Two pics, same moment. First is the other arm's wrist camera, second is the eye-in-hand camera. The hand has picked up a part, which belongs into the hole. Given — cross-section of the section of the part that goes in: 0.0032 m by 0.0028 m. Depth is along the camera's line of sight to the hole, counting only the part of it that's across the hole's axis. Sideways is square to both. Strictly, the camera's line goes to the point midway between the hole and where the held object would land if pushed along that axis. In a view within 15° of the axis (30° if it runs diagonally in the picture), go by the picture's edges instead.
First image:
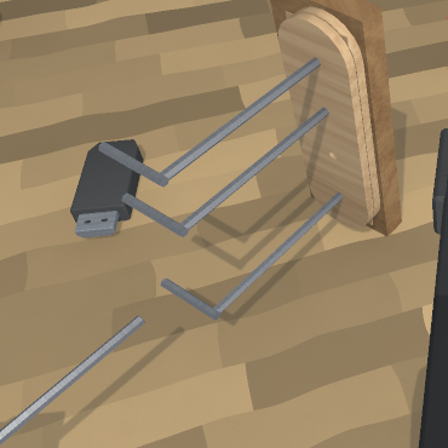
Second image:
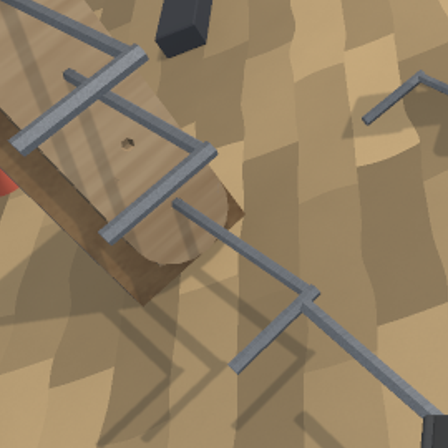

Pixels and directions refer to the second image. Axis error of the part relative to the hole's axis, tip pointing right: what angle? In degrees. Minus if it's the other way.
+2

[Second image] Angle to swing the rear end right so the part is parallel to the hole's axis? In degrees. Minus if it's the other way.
+2

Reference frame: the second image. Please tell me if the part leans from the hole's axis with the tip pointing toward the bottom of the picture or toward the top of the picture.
up

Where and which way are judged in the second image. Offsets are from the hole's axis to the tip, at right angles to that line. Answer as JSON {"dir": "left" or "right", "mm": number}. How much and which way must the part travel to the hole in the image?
{"dir": "right", "mm": 3.2}

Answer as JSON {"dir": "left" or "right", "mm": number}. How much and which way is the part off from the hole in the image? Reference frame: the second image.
{"dir": "left", "mm": 3.2}

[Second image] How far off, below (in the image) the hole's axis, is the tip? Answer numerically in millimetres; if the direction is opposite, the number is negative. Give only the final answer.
+8.2
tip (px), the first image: (141, 318)
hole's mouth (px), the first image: (333, 155)
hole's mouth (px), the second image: (127, 144)
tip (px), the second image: (306, 306)
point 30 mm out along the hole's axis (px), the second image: (185, 181)
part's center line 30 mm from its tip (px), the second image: (401, 388)
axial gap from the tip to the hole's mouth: 81.0 mm
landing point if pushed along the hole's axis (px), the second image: (123, 178)
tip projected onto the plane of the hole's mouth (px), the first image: (321, 161)

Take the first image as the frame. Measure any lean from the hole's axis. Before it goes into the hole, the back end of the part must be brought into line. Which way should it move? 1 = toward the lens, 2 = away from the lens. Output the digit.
1
